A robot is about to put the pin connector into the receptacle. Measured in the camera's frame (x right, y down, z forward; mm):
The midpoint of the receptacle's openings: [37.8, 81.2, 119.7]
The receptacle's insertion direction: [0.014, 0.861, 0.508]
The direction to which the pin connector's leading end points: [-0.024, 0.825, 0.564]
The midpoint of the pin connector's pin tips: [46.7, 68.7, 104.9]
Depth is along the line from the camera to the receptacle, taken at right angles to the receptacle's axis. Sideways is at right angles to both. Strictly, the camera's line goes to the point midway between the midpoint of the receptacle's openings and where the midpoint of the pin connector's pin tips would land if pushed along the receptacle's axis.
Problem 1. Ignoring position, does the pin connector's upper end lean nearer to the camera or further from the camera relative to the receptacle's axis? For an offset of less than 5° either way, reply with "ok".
ok
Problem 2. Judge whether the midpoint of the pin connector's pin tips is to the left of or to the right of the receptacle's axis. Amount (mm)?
11 mm right
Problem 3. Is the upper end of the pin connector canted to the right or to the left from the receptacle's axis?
Right
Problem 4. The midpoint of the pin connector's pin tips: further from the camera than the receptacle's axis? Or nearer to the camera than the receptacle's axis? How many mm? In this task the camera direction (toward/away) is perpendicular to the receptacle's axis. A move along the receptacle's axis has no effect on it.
0 mm
